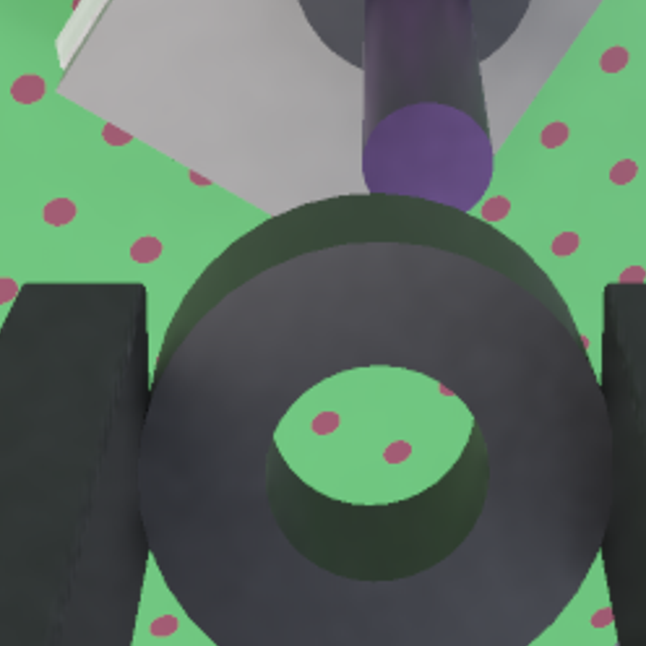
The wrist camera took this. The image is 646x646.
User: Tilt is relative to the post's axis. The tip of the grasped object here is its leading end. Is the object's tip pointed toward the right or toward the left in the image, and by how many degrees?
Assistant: Toward the left, 2°
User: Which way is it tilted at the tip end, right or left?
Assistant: left
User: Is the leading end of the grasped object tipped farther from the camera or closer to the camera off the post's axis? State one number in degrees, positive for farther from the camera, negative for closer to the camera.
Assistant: 8
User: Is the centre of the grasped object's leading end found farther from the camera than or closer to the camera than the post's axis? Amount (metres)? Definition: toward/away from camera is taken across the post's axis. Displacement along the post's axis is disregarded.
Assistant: Closer, 0.0028 m
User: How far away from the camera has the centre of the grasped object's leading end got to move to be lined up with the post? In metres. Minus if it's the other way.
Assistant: 0.0028
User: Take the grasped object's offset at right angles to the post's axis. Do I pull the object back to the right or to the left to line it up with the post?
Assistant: right
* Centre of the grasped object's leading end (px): (372, 405)
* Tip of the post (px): (427, 164)
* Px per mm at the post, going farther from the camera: 10.6
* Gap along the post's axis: 0.0406 m
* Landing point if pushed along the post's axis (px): (372, 136)
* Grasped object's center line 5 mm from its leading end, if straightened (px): (371, 452)
